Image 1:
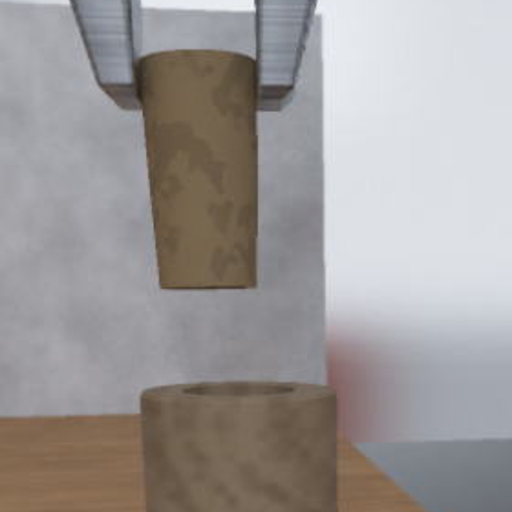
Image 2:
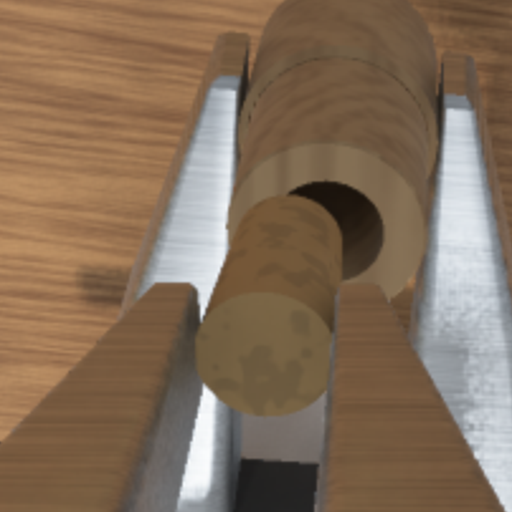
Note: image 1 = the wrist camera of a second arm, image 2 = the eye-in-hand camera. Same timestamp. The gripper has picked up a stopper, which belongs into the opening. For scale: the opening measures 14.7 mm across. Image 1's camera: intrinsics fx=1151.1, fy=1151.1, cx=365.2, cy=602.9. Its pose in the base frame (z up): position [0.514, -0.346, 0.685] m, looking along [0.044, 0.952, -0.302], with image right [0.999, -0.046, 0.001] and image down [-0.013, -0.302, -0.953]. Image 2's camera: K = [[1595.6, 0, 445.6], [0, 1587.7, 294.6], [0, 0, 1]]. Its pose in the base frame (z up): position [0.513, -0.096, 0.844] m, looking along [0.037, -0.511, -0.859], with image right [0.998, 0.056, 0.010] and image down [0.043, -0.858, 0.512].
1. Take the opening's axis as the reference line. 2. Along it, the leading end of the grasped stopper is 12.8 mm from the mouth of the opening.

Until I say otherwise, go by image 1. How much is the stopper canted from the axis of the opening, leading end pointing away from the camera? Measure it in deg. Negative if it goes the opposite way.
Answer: -2
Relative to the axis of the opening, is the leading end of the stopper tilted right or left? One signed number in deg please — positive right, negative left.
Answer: +1
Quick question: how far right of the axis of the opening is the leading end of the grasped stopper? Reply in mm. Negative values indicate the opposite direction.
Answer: -3.5
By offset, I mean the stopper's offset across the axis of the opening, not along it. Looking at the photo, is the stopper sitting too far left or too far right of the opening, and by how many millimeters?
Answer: Too far left, 3.5 mm
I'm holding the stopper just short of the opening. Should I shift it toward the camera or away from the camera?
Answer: I should shift it toward the camera.
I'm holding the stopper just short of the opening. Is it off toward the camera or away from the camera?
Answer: It's off away from the camera.
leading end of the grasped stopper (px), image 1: (208, 288)
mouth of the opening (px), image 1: (238, 389)
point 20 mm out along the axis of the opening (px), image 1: (233, 229)
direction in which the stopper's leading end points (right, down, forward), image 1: [0.02, 0.97, 0.24]
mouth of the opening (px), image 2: (326, 232)
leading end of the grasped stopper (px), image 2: (289, 243)
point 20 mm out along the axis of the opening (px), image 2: (317, 310)
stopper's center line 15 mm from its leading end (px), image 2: (276, 301)
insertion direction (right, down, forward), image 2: [-0.01, -0.49, 0.87]
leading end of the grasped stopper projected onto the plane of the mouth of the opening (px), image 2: (296, 197)
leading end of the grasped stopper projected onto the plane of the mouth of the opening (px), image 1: (212, 386)
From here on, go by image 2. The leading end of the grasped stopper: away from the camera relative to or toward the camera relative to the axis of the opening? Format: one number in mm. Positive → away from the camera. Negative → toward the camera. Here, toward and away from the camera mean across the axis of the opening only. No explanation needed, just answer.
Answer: -4.4
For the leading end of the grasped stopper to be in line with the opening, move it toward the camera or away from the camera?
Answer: away
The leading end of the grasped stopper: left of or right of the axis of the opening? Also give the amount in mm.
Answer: left, 4.4 mm
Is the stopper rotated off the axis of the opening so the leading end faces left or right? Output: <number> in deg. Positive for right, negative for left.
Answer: +1
